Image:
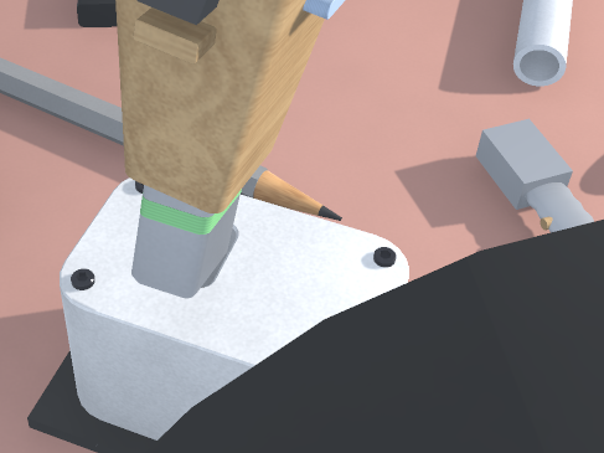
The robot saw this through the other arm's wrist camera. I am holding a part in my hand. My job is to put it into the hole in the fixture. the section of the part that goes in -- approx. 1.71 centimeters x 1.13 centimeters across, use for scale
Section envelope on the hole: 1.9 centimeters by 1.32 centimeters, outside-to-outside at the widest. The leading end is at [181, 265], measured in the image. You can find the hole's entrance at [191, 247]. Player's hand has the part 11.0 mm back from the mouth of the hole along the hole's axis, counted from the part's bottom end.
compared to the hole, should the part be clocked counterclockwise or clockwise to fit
counterclockwise
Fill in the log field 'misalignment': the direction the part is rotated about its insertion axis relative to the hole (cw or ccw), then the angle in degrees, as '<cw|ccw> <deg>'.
cw 4
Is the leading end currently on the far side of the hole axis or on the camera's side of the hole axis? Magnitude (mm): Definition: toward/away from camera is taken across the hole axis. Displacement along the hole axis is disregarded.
Camera's side, 14 mm
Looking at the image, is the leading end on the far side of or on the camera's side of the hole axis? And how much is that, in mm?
Camera's side, 14 mm
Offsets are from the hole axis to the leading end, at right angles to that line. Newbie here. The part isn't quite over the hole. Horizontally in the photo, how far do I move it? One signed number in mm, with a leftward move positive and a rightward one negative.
-2 mm
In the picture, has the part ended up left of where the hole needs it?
Yes
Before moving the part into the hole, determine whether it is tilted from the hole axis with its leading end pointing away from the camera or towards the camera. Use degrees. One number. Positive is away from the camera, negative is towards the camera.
-5
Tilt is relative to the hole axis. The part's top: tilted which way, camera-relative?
Away from the camera.
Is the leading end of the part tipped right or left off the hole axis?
Left
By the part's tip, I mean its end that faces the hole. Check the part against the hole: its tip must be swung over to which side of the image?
Right
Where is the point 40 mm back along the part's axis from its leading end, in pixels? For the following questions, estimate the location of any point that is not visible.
[218, 70]
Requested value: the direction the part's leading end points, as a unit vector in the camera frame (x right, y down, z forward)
[-0.19, 0.76, 0.62]
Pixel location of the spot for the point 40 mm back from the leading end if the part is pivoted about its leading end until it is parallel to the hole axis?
[176, 82]
